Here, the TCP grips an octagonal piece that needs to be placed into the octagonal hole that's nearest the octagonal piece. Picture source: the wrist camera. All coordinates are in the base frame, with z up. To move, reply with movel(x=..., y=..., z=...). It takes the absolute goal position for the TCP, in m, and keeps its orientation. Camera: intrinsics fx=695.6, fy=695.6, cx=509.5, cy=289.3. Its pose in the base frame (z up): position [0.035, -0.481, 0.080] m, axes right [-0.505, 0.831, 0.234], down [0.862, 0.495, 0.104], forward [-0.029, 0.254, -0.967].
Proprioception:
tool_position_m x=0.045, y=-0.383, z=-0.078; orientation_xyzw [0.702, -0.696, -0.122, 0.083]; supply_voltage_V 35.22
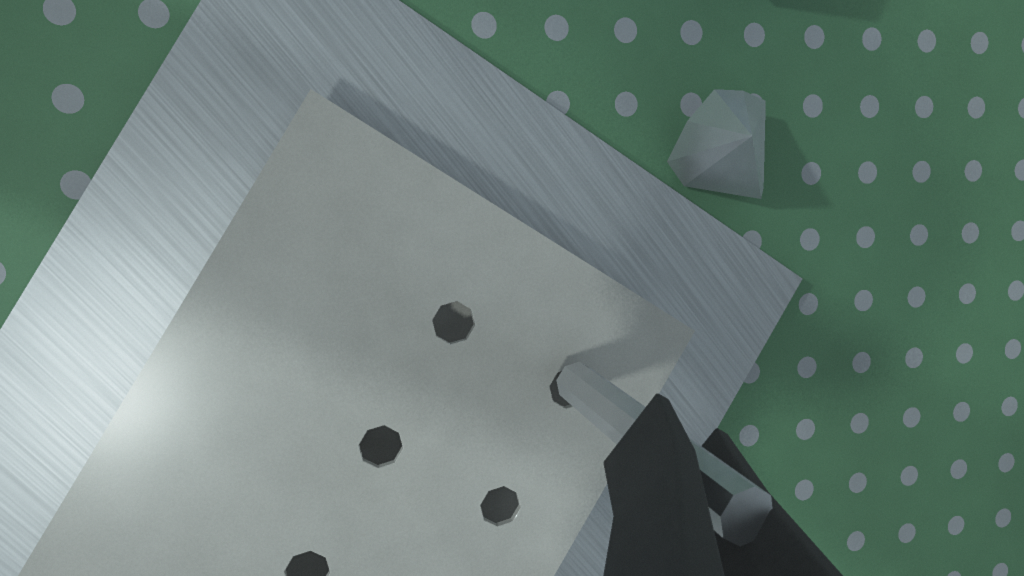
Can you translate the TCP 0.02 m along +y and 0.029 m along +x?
movel(x=0.074, y=-0.363, z=-0.078)
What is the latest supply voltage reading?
35.22 V
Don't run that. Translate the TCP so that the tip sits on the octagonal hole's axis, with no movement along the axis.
movel(x=0.048, y=-0.381, z=-0.078)
